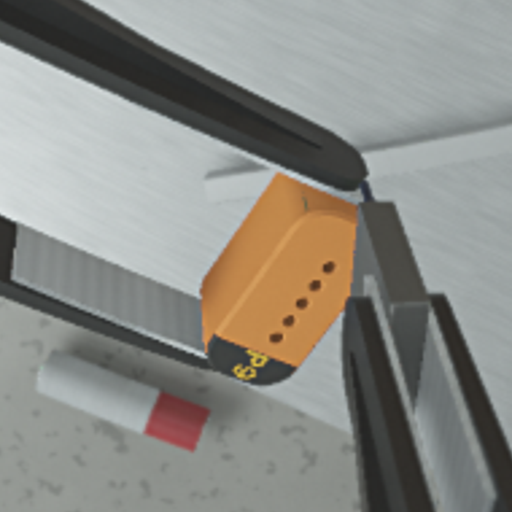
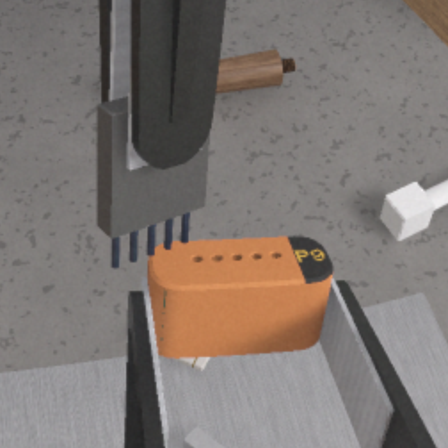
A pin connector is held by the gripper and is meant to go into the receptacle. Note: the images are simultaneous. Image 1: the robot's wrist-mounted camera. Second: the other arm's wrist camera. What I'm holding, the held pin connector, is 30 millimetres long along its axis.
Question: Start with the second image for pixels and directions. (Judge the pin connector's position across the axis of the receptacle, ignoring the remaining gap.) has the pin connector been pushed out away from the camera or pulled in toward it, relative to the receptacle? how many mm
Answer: pulled in toward the camera, 3.3 mm
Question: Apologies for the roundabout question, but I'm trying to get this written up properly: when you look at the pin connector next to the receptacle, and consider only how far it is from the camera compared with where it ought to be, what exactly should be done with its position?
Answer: Move it farther from the camera
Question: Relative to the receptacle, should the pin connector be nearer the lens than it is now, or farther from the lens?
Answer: Farther
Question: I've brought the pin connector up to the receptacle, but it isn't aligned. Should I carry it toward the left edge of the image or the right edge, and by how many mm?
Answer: The right edge, 14.8 mm
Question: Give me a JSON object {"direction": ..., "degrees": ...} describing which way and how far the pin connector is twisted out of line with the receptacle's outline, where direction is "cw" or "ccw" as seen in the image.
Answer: {"direction": "ccw", "degrees": 28}
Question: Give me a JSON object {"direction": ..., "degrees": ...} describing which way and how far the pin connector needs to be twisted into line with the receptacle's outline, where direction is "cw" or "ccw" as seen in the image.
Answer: {"direction": "cw", "degrees": 28}
